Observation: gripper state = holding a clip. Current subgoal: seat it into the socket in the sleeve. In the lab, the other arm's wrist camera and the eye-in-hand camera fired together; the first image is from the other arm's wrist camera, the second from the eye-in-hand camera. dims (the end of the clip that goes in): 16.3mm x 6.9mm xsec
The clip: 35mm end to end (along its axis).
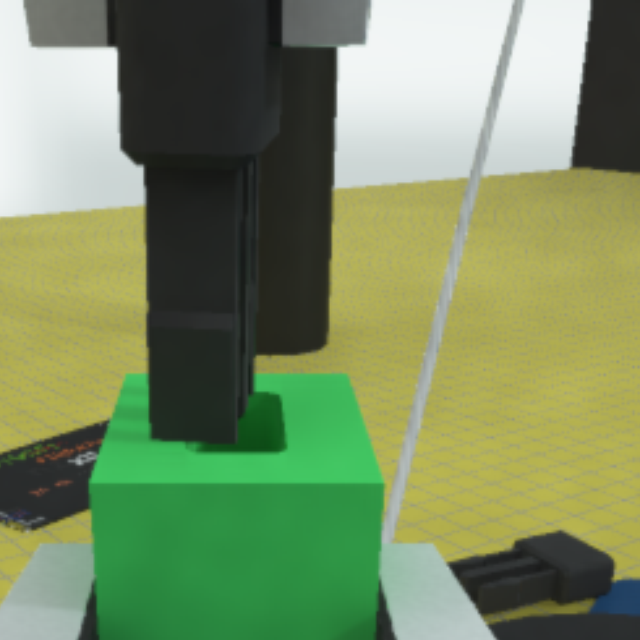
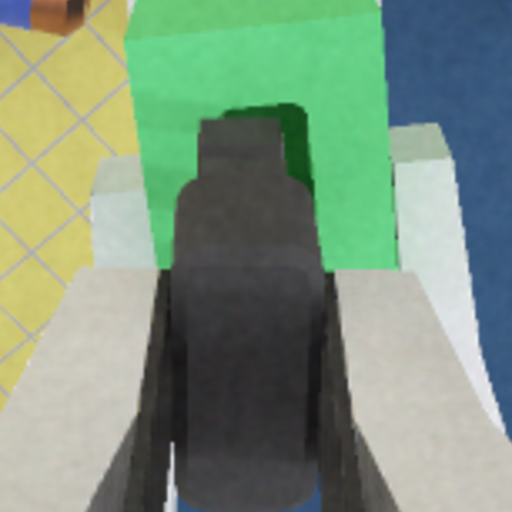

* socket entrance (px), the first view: (236, 420)
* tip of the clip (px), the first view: (205, 413)
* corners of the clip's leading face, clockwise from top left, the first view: (179, 386), (254, 390), (235, 444), (149, 440)
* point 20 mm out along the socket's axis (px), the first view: (236, 165)
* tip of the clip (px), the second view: (238, 198)
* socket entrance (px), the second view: (270, 201)
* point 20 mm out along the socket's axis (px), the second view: (274, 293)
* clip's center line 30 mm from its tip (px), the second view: (245, 357)
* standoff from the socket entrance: 0.0 cm
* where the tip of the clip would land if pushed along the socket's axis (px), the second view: (238, 197)
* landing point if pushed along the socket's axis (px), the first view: (205, 417)

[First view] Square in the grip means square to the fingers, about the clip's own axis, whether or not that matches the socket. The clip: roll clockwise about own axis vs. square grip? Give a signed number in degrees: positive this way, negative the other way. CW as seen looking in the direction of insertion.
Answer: 0

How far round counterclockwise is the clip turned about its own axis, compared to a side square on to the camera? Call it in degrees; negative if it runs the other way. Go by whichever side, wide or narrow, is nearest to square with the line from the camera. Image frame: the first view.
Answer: -8

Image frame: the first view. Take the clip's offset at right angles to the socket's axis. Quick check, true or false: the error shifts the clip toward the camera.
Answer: False

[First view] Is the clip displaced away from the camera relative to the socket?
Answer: Yes

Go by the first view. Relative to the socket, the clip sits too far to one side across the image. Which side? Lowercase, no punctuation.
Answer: left

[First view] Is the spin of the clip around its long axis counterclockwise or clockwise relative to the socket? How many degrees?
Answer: clockwise, 7°

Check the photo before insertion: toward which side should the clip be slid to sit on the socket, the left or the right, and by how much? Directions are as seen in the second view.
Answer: The right, 3 mm

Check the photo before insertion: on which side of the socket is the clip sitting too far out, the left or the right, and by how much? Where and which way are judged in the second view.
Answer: The left, 3 mm
